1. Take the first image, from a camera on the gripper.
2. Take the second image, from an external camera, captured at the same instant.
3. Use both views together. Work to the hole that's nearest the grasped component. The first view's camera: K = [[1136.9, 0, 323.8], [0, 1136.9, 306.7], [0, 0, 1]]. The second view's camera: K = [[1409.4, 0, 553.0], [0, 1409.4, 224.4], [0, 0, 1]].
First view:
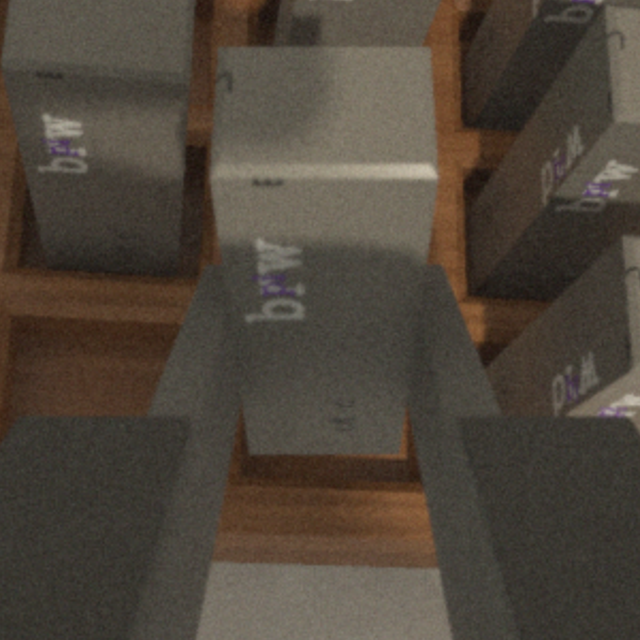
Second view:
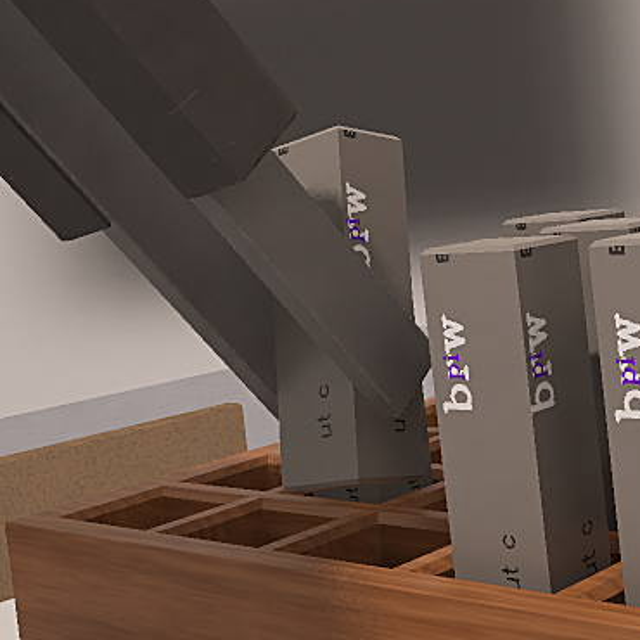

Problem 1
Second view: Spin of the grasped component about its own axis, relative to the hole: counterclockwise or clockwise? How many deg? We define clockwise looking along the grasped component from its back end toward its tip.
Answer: 0 deg

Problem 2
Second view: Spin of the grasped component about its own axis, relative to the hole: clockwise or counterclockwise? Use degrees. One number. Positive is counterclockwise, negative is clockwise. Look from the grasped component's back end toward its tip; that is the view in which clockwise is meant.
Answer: 0

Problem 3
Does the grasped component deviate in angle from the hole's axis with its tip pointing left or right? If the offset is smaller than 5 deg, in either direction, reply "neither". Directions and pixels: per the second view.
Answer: neither

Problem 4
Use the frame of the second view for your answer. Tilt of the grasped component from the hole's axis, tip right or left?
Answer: Left

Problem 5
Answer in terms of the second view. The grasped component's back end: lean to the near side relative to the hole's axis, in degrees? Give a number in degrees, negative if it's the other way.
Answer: -14
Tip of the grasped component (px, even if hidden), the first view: (324, 404)
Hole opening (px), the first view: (335, 402)
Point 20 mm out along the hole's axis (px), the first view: (355, 370)
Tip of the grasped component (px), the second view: (353, 485)
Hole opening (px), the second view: (384, 537)
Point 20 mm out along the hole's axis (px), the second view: (372, 440)
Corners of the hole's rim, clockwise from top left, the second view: (285, 548), (377, 514), (483, 527), (392, 564)
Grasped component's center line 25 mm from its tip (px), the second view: (346, 361)
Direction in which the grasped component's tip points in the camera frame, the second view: [0.09, 0.98, -0.20]
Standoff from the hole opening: 11.2 mm
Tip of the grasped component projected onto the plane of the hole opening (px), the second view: (359, 540)
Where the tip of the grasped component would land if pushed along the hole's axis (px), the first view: (314, 420)

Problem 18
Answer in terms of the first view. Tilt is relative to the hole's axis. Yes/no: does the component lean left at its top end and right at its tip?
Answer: yes

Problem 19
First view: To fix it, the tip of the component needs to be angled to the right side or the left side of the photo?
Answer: It needs to be angled to the left side.

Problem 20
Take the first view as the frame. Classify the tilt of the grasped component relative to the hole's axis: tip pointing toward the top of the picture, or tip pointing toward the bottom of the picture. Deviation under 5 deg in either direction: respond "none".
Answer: Down
